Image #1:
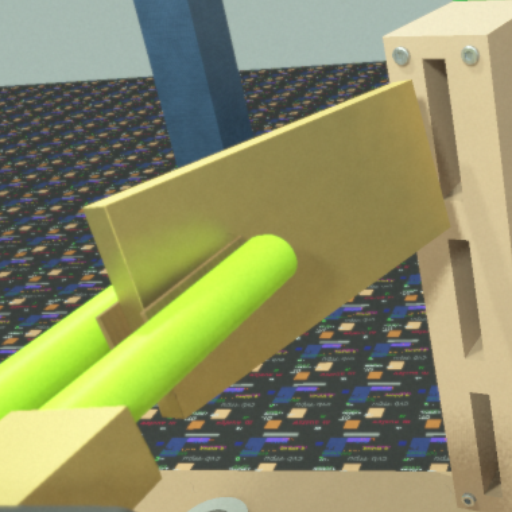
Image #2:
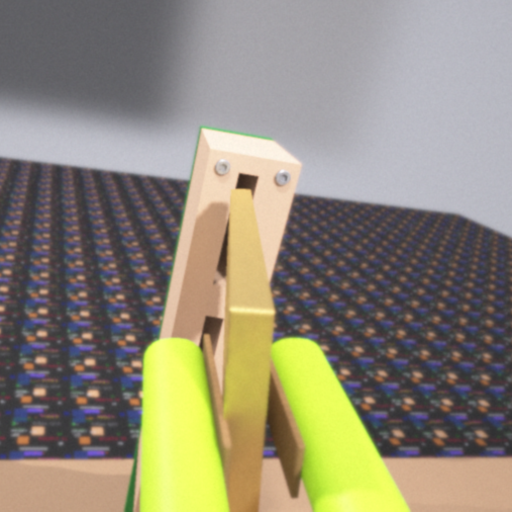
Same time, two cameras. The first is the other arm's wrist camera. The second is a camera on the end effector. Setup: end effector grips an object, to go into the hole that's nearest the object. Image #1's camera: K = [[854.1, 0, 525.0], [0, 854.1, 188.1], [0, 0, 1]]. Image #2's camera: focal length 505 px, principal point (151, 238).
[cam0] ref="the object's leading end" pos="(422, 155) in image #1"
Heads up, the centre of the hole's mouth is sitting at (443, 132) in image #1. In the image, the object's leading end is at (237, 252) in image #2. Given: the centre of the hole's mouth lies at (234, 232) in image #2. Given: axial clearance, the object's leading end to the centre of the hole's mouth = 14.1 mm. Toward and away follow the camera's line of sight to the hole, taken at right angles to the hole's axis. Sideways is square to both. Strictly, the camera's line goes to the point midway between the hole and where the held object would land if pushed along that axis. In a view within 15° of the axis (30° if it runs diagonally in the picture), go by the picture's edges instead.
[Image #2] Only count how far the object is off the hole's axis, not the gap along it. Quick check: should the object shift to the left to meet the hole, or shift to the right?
It should shift to the right.

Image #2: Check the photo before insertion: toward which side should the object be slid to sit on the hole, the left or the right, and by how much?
The right, 1.5 mm

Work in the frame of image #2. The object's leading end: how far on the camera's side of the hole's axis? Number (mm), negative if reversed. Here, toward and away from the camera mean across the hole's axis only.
-1.6

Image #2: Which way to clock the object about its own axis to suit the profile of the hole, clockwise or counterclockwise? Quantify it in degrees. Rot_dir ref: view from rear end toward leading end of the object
9.6 degrees clockwise

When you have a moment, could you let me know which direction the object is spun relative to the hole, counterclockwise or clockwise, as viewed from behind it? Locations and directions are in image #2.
Counterclockwise

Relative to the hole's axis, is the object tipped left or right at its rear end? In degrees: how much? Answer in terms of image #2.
4.8 degrees left

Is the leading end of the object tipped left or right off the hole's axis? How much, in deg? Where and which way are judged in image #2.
4.8 degrees right

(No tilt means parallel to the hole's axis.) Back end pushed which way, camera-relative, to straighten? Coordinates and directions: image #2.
Away from the camera.

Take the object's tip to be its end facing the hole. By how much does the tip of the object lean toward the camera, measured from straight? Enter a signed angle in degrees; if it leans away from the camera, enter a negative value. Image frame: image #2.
-6.2°
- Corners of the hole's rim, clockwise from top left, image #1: (421, 58), (444, 58), (463, 201), (442, 200)
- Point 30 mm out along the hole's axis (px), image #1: (398, 169)
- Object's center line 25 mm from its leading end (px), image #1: (370, 184)
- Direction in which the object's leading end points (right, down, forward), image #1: [0.44, -0.33, 0.83]
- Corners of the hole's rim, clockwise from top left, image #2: (238, 172), (258, 176), (231, 288), (212, 285)
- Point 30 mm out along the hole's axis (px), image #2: (246, 264)
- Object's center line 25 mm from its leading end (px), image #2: (238, 277)
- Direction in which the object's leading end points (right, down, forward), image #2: [0.15, -0.27, 0.95]
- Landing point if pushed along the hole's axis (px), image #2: (232, 238)
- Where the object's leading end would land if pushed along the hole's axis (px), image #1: (443, 138)
